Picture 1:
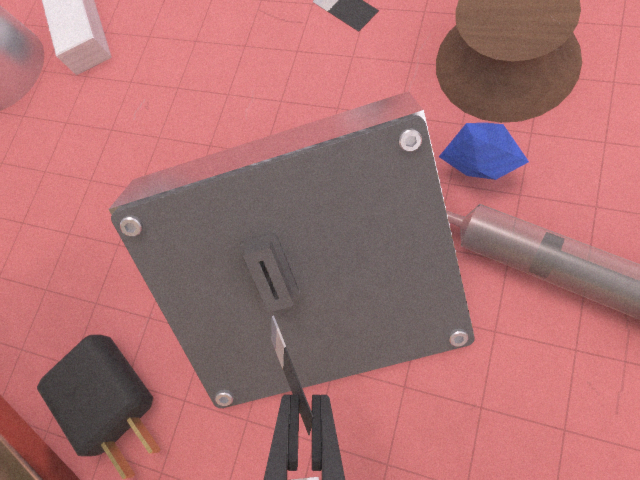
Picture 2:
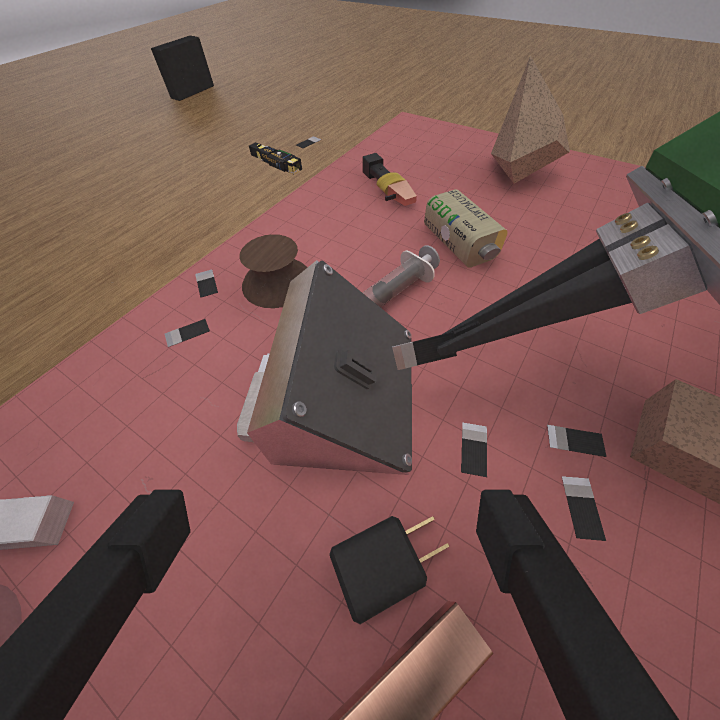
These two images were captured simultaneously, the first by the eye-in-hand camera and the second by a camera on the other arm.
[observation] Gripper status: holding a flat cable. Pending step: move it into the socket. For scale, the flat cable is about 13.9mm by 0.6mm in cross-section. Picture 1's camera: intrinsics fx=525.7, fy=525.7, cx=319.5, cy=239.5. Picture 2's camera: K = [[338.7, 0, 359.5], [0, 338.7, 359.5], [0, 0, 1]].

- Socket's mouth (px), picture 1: (269, 281)
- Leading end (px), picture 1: (272, 327)
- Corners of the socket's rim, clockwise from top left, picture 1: (258, 262), (262, 261), (279, 299), (275, 300)
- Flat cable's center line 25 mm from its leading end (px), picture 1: (304, 409)
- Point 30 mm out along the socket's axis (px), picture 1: (261, 342)
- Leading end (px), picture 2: (394, 358)
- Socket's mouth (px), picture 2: (362, 366)
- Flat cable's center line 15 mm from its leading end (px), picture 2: (425, 351)
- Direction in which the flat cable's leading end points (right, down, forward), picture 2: [-0.97, 0.24, 0.10]
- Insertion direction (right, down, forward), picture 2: [-0.72, 0.34, 0.61]
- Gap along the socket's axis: 17.2 mm
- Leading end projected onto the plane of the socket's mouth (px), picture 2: (369, 370)
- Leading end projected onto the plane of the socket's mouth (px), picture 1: (275, 294)
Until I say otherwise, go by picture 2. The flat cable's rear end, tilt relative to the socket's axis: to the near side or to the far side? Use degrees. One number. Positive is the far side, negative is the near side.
32.0
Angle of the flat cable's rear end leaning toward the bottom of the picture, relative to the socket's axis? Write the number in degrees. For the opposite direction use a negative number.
10.7
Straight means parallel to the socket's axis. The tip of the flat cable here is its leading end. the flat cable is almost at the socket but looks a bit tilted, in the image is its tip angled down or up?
its tip is angled up.
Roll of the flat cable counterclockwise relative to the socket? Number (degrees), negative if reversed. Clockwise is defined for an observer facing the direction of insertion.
-17.4
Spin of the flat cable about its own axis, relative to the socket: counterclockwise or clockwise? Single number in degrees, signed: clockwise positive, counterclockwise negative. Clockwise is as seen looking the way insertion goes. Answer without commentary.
17.4
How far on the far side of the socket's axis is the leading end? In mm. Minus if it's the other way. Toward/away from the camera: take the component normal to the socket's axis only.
4.0
